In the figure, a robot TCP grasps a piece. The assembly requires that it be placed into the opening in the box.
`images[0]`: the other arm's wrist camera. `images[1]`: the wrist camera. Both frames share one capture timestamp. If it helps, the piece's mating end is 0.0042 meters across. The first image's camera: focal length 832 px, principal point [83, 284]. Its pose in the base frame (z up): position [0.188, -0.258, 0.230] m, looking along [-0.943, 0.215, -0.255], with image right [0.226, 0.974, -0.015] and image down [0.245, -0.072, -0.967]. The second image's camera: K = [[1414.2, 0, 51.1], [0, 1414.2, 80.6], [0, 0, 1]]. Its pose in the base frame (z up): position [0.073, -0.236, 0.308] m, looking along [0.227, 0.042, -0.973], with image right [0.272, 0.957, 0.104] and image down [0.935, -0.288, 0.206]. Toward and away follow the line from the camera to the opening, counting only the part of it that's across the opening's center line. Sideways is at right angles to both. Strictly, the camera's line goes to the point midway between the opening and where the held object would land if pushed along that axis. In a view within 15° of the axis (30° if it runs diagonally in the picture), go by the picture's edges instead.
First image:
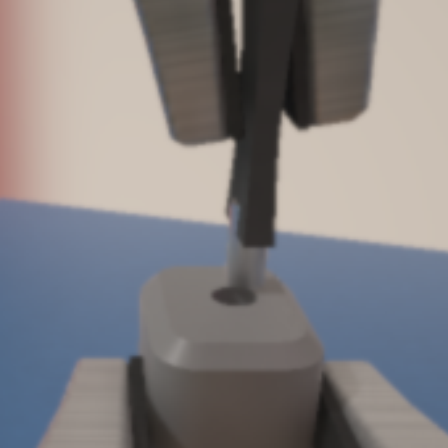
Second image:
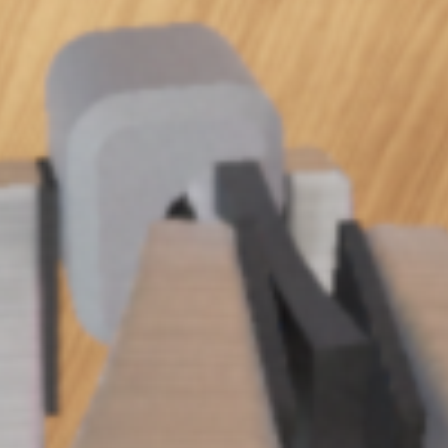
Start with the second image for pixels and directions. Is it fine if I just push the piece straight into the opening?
Not yet. Move the piece 2 mm left and 2 mm farther from the camera. Then push it straight in.
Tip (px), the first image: [244, 282]
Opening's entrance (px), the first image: [234, 296]
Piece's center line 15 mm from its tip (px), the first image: [255, 144]
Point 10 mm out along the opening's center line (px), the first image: [241, 205]
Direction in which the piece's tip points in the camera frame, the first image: [0.00, 0.91, 0.41]
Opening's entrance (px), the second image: [194, 218]
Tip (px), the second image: [215, 189]
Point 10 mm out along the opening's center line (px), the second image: [226, 284]
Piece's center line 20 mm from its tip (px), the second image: [289, 329]
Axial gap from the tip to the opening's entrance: 0 mm
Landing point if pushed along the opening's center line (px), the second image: [214, 186]
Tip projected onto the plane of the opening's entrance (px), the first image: [244, 286]

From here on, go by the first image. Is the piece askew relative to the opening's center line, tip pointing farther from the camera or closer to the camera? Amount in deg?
0 degrees
